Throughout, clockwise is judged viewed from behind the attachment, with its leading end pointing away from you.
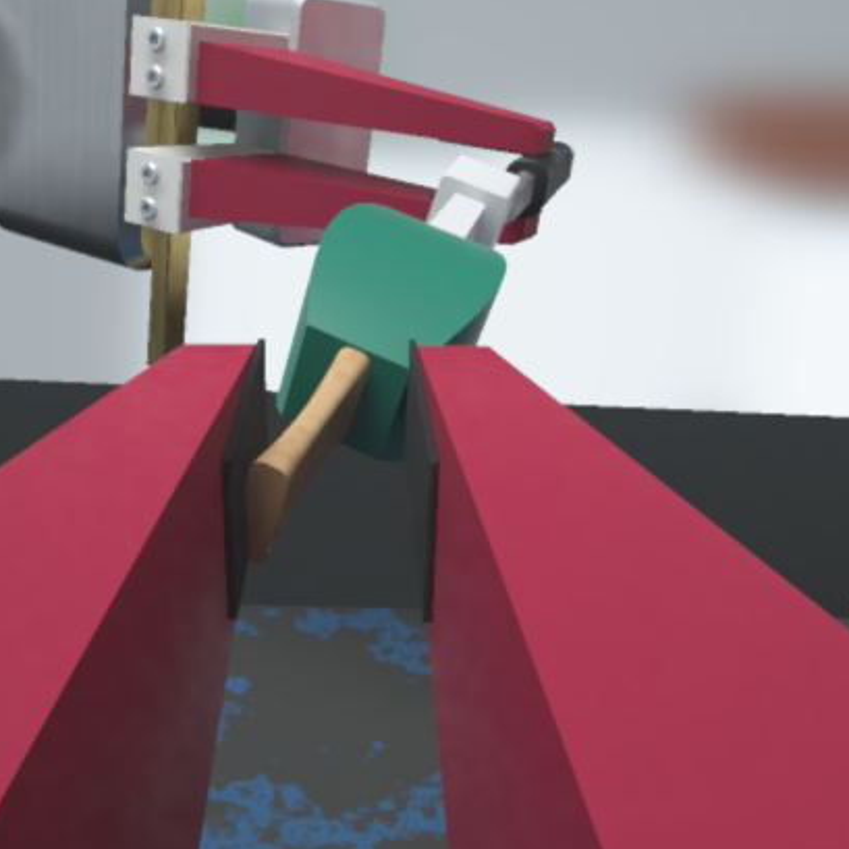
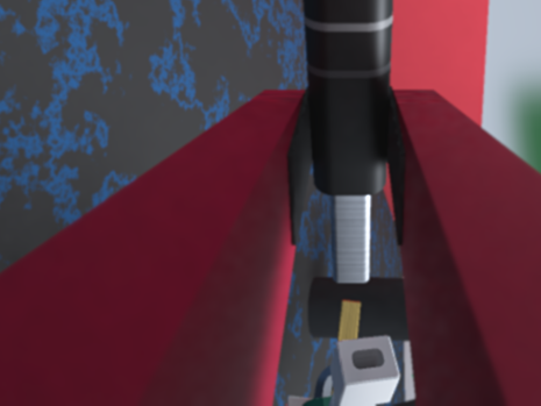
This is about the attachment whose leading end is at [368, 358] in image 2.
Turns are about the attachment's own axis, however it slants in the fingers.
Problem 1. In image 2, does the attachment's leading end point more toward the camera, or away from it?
Toward

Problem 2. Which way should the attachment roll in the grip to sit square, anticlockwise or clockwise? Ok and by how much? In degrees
15° anticlockwise

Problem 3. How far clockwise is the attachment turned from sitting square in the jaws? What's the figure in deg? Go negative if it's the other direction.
15
